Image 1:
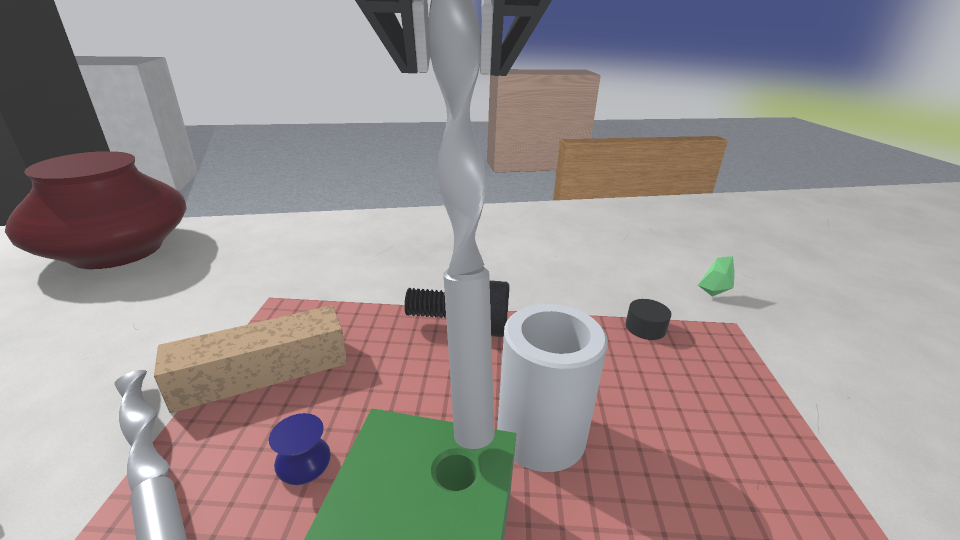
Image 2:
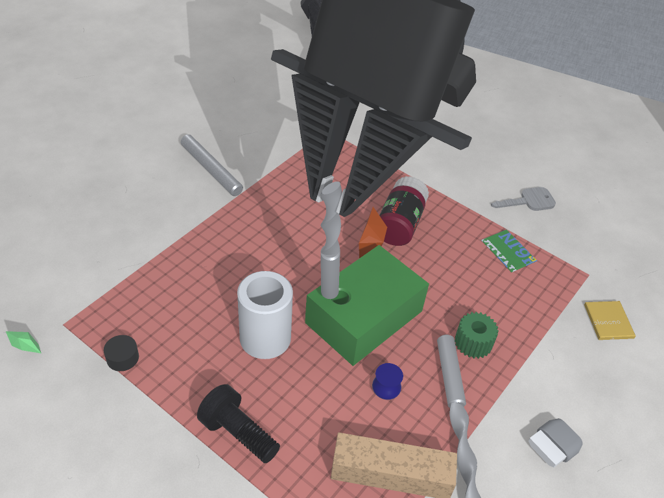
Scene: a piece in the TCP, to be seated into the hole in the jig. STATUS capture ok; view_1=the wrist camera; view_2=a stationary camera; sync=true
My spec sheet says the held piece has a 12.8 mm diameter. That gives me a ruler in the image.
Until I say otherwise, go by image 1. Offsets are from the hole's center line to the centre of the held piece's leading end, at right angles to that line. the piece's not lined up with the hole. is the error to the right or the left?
to the right
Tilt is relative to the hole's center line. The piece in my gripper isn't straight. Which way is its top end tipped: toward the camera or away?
Away from the camera.
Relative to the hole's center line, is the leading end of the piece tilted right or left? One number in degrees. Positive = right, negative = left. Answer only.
4
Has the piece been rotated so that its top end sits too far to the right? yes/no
no
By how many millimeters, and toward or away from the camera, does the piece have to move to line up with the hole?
6 mm toward the camera.
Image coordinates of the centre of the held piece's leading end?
x=474, y=438
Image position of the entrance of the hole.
x=456, y=469
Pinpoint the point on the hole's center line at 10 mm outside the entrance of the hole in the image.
x=456, y=447
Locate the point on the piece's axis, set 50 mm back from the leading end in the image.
x=467, y=293
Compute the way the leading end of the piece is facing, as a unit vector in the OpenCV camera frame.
[0.04, 0.94, 0.33]
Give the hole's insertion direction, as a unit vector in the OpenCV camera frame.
[-0.03, 0.86, 0.50]
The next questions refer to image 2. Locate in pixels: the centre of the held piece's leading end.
x=329, y=292
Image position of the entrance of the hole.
x=340, y=296
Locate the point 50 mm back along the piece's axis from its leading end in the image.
x=330, y=256
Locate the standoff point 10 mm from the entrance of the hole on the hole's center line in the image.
x=341, y=287
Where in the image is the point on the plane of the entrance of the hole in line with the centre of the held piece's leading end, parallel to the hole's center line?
x=329, y=297
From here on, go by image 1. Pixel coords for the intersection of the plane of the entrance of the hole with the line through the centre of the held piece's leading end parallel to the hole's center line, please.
x=473, y=452
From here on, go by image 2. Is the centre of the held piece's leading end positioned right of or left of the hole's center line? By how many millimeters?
Left, 8 mm
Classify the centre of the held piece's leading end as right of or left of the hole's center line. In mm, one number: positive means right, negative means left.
-8
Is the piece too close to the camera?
Yes.
